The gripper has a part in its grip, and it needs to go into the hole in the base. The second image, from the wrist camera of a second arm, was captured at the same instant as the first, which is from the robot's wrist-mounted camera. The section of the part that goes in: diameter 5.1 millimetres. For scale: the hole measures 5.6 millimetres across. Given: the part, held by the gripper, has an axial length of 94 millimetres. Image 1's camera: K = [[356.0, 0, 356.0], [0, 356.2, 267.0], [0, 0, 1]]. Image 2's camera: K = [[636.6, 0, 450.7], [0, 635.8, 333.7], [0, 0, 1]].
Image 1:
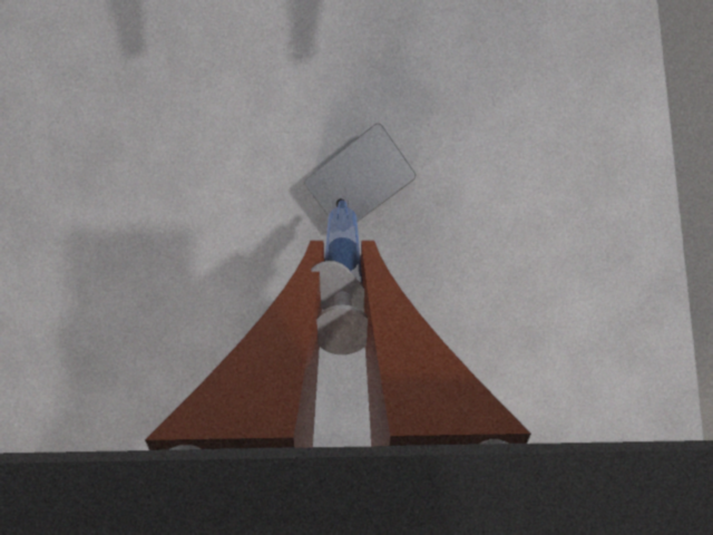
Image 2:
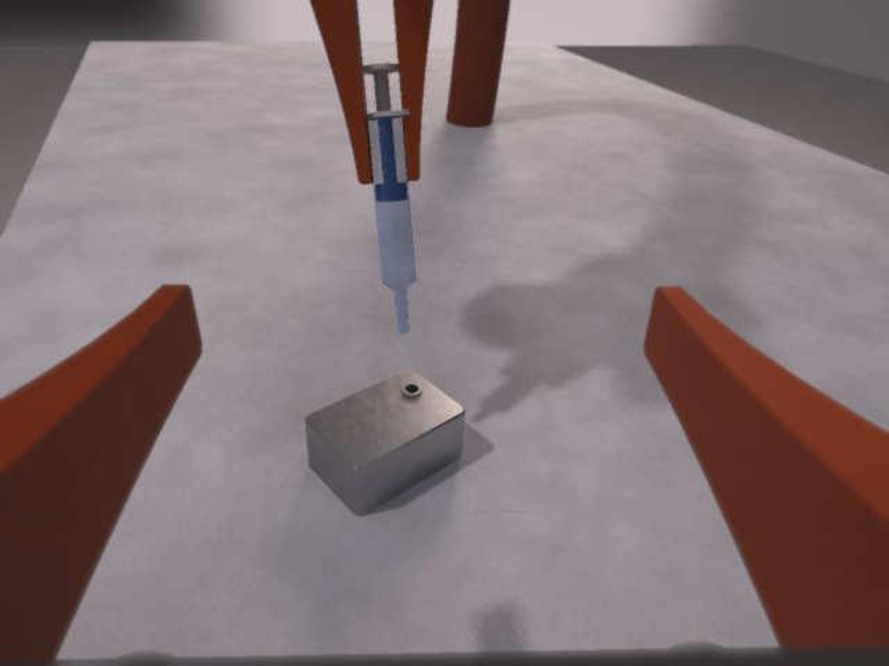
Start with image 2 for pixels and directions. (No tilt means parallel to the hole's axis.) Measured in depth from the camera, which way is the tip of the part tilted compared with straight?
Toward the camera
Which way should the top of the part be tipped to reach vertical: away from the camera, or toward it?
toward
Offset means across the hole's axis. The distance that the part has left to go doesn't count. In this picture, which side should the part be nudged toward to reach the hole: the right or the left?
It should be nudged toward the right.
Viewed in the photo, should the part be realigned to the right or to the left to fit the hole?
Right
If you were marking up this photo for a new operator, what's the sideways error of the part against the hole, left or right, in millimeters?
Left, 3.8 mm
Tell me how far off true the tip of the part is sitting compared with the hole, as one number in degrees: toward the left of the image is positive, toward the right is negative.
-6°
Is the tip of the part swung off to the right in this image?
Yes.
